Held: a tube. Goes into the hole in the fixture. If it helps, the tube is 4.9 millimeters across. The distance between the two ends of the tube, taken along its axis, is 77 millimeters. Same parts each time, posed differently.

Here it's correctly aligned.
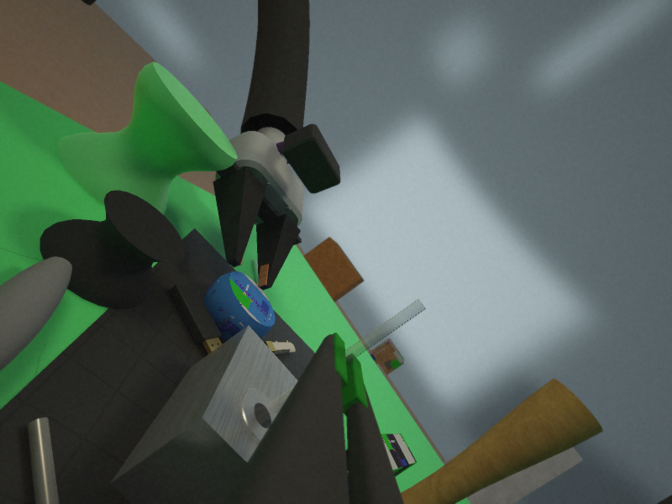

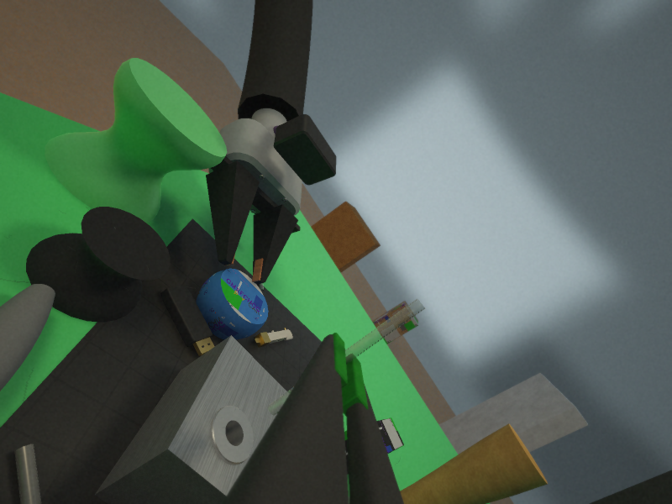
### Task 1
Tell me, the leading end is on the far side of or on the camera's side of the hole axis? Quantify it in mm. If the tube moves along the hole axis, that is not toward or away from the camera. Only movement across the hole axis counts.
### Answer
4 mm to the camera's side

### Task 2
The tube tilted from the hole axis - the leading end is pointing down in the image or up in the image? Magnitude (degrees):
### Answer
4° down
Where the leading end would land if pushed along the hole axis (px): (228, 436)
